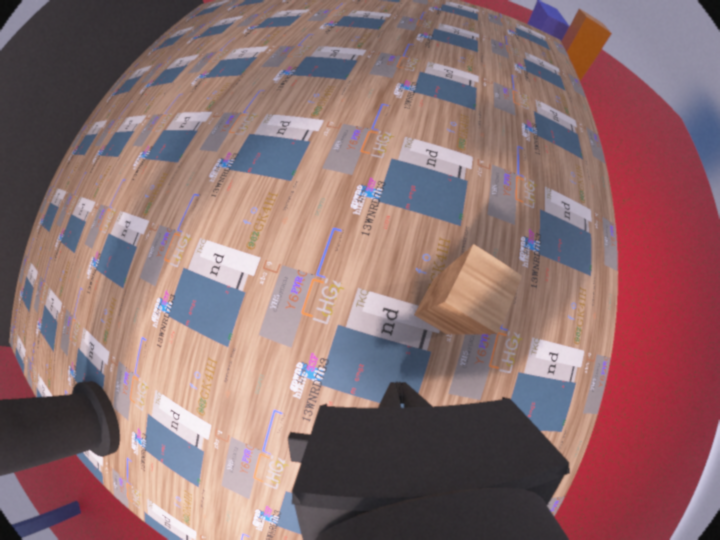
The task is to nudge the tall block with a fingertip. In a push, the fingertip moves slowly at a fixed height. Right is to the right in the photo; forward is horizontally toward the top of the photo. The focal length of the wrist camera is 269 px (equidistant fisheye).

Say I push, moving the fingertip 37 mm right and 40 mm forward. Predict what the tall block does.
It slides, and turns counterclockwise by about 15° (seen from above).

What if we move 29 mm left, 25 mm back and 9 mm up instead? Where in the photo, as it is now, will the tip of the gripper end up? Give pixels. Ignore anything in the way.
(354, 424)

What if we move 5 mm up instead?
(398, 387)

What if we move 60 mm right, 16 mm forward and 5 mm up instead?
(483, 358)

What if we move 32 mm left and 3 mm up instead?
(350, 386)
